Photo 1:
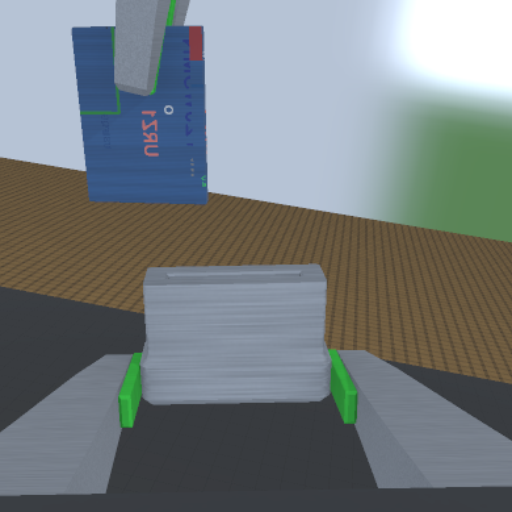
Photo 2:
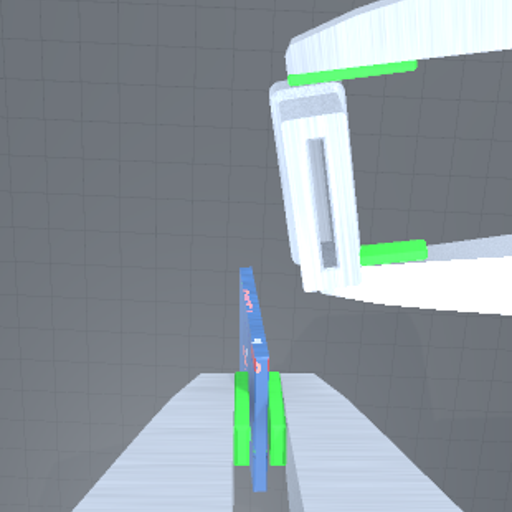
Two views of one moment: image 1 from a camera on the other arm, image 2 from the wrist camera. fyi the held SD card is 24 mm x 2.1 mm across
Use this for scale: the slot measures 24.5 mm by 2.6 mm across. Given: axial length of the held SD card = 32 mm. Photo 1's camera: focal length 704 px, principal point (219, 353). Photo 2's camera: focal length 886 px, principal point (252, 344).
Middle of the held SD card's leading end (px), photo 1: (148, 201)
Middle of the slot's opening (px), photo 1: (234, 274)
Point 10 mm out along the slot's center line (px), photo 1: (233, 220)
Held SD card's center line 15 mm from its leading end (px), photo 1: (143, 124)
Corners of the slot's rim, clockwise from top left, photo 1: (168, 273), (299, 271), (301, 275), (167, 277)
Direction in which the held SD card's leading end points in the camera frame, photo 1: [0.02, 0.88, 0.47]
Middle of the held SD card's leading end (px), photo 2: (245, 328)
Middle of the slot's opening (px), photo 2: (323, 207)
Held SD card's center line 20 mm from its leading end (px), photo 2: (254, 385)
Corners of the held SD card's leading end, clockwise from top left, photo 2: (239, 266), (251, 266), (250, 384), (239, 385)
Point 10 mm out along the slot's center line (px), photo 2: (328, 228)
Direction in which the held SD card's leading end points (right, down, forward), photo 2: [-0.08, -0.48, 0.87]
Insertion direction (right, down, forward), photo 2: [-0.01, -0.49, 0.87]
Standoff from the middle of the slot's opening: 10 mm
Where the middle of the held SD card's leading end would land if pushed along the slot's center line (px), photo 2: (245, 302)
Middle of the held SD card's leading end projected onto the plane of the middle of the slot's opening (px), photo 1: (151, 251)

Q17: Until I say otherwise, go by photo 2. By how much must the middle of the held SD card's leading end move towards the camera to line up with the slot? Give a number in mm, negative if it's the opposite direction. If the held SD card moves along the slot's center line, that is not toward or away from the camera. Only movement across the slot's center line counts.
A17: 17

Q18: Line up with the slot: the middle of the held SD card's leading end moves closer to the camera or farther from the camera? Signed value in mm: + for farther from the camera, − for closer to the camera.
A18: -17

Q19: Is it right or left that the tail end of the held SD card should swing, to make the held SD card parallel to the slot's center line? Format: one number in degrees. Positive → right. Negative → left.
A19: -4

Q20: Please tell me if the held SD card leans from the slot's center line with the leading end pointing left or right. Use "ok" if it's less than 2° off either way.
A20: Left

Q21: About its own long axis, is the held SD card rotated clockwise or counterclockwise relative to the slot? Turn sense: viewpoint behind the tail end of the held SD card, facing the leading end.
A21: Clockwise

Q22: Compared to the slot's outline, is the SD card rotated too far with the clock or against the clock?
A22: with

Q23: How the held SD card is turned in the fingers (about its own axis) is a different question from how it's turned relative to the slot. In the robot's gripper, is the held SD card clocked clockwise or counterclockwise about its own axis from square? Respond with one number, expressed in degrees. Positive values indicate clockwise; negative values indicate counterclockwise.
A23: 0

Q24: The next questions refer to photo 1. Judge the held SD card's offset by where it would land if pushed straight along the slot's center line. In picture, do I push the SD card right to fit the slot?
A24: Yes

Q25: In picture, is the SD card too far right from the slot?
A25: No

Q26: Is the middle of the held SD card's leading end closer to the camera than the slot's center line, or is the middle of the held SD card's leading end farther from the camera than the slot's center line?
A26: Farther

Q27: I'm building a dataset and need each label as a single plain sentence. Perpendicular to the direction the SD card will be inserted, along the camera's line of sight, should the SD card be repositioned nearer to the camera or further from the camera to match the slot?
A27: It should be repositioned nearer to the camera.
